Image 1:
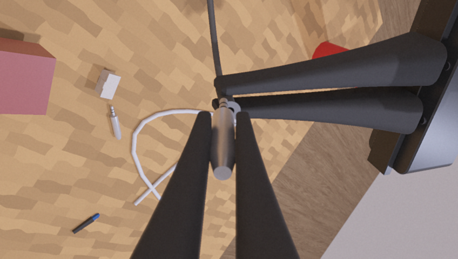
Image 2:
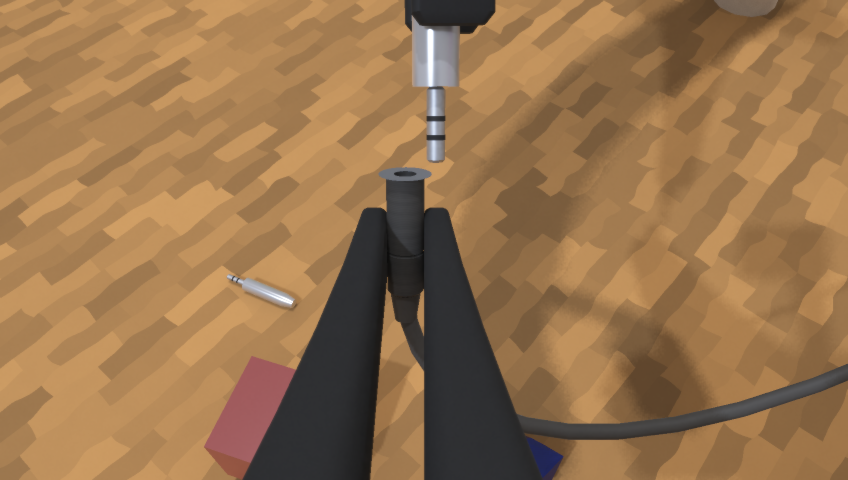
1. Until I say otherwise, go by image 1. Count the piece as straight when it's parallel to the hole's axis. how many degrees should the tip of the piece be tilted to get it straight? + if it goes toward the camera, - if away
+2°

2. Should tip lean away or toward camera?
toward

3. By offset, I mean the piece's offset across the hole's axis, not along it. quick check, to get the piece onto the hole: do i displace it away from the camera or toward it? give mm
away from the camera, 7 mm

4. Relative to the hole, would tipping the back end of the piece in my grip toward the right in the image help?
Yes

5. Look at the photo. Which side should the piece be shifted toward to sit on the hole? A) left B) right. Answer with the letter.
B
